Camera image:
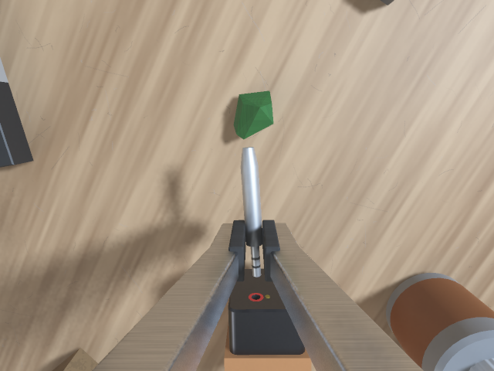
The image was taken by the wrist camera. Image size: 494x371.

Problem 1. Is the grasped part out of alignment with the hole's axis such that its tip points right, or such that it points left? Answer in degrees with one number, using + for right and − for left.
+3
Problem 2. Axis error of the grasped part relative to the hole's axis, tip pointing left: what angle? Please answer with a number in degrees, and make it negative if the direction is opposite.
-3
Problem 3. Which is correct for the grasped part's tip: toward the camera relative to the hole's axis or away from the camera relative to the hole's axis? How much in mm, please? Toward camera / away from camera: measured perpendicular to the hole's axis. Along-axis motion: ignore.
0.3 mm toward
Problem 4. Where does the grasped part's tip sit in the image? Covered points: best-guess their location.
(256, 275)
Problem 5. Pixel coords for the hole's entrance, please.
(255, 297)
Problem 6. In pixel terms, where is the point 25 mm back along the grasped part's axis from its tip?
(252, 217)
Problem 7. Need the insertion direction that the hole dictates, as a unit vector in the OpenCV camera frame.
[0.02, 0.98, 0.22]
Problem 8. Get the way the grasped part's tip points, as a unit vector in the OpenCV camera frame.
[0.07, 0.98, 0.21]
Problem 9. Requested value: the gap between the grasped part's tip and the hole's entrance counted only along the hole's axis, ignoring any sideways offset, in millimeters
9.8
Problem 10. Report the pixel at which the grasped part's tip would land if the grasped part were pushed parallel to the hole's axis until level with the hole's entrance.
(257, 297)
